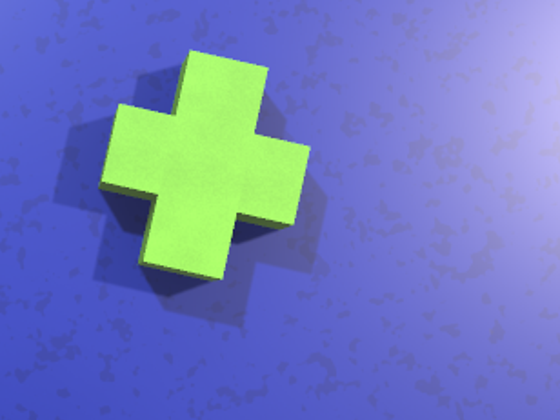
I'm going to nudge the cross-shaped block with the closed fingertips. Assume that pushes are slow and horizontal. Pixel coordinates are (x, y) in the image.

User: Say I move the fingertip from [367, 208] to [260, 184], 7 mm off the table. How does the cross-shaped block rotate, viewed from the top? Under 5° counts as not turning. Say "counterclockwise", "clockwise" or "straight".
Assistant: straight
